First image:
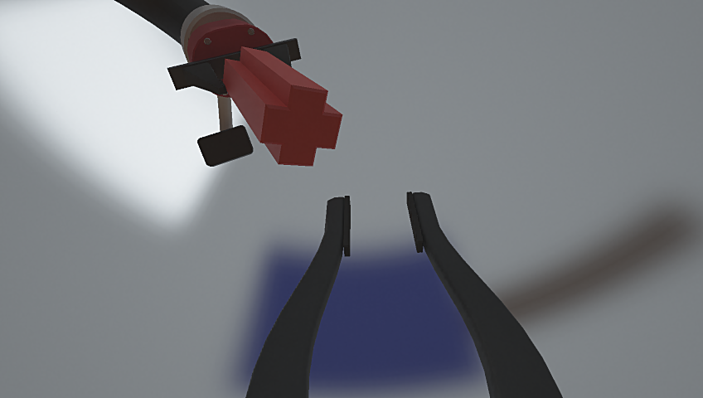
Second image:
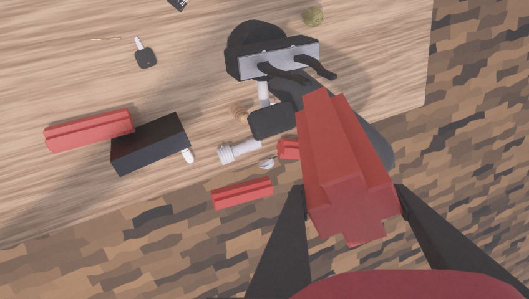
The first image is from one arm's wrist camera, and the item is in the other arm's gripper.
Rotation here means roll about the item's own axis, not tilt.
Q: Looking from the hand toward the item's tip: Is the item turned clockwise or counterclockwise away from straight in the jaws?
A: counterclockwise
